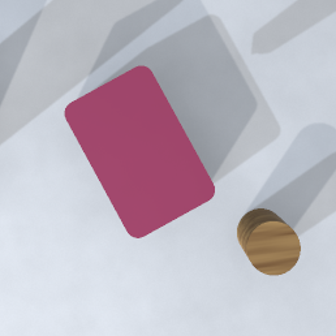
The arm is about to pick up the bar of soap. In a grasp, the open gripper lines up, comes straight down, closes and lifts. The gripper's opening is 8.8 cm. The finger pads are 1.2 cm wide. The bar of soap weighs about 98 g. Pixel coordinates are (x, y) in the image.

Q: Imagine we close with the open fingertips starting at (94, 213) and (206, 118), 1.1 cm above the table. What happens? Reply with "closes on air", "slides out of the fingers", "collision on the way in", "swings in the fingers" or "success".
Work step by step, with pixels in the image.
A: Way in: clear.
The fingers overlap it by 1.4 cm from their tips.
Width at the pads: 5.8 cm
Once gripped, the pads press on it about 10° from head-on.
Weight: about 98 g
Center of mass: (140, 148), 1.2 cm horizontally from the middle of where it's gripped
The pads can hold that.
Answer: success
